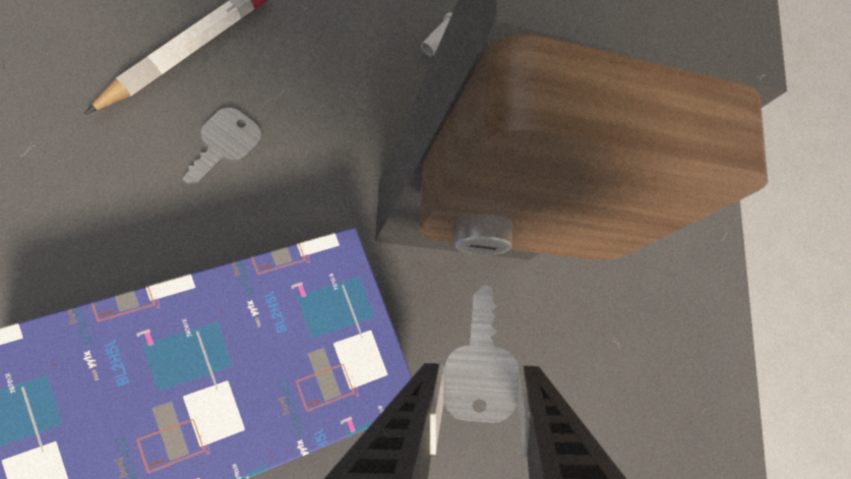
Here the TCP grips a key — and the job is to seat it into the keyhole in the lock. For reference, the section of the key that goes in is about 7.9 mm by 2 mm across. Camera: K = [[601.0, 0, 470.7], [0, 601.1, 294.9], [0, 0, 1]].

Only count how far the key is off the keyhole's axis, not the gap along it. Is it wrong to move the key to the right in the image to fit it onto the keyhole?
Yes
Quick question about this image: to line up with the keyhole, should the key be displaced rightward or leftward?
It should be displaced leftward.
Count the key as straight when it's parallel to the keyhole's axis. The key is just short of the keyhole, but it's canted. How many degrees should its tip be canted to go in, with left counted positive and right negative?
+3°
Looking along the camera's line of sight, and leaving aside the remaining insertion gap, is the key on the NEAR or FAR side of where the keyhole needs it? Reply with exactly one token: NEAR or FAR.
FAR
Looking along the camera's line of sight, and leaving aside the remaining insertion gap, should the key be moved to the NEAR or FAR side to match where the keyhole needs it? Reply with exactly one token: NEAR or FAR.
NEAR
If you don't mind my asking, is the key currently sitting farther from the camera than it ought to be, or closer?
farther
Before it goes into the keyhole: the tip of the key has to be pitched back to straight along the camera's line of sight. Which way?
Toward the lens
